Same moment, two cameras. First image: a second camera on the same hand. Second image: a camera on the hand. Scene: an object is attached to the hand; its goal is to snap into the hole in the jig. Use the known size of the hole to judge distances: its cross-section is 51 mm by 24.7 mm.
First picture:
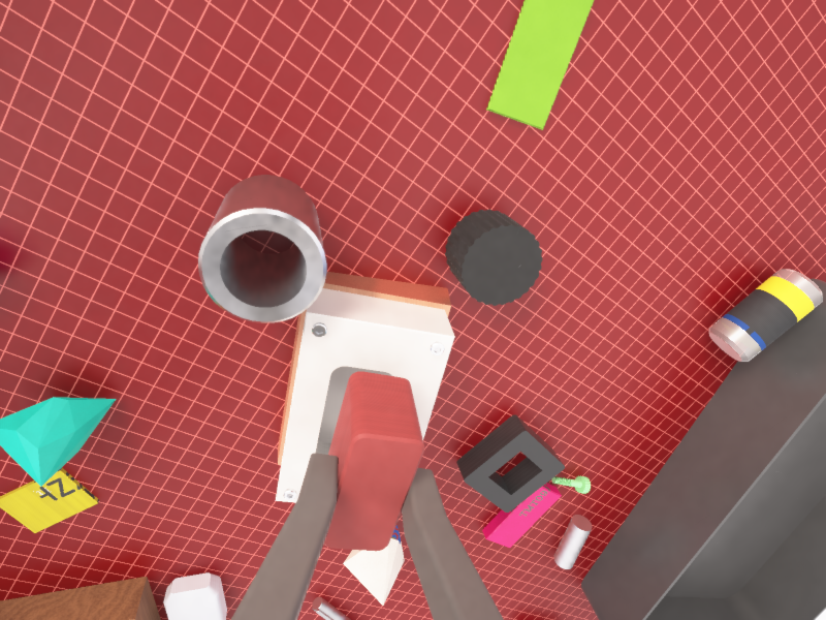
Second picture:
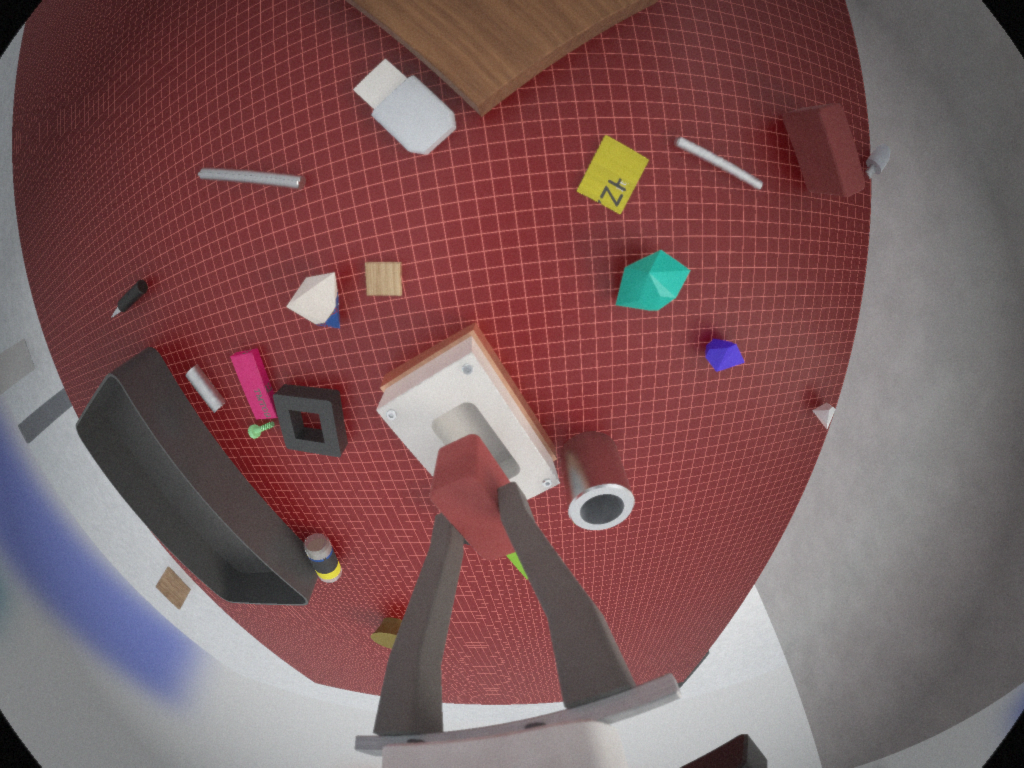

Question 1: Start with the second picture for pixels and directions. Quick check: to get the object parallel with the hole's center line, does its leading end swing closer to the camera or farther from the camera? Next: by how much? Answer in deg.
Closer, 0.4°
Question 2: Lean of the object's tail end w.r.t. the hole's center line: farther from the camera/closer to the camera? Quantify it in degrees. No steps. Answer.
Closer, 0.4°
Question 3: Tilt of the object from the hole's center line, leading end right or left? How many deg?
Right, 3.0°
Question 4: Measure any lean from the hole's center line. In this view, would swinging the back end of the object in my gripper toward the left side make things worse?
Yes
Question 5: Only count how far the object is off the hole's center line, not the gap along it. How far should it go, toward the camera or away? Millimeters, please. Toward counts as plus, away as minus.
+8.6 mm
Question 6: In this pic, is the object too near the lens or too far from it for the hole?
Too far
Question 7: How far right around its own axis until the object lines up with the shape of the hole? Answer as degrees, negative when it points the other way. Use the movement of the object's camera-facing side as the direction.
-2.4
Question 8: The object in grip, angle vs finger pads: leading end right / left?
Right
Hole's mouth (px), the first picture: (353, 424)
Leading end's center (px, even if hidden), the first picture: (366, 427)
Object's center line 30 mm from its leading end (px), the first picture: (371, 492)
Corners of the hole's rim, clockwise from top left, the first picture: (332, 364), (398, 373), (371, 477), (311, 470)
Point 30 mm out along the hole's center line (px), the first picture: (352, 481)
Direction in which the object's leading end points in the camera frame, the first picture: [-0.14, -0.46, 0.88]
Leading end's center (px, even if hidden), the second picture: (481, 476)
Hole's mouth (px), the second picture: (477, 449)
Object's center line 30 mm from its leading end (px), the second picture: (480, 520)
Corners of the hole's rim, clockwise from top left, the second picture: (427, 423), (470, 398), (524, 471), (483, 491)
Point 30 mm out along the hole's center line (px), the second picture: (479, 488)
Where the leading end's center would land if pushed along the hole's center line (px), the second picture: (480, 462)
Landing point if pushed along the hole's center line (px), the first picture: (365, 408)
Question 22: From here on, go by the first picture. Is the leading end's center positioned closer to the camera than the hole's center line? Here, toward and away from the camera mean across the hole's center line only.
Yes
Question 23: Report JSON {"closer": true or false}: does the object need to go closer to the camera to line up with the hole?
{"closer": false}
